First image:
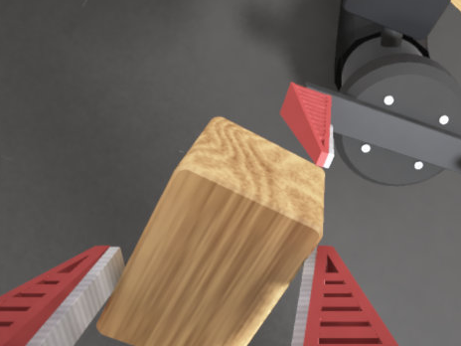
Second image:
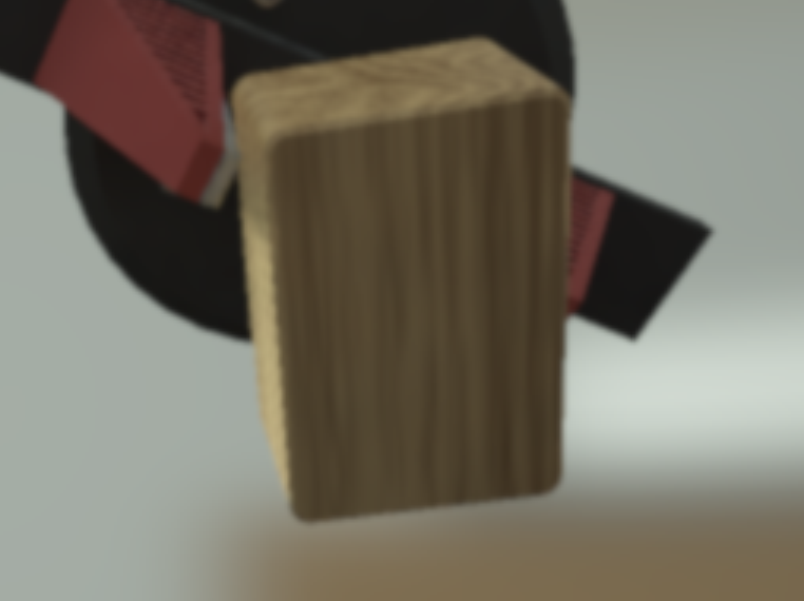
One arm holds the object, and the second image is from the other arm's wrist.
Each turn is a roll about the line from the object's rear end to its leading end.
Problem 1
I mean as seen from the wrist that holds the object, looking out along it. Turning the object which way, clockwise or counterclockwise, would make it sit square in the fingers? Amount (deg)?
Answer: counterclockwise, 31°
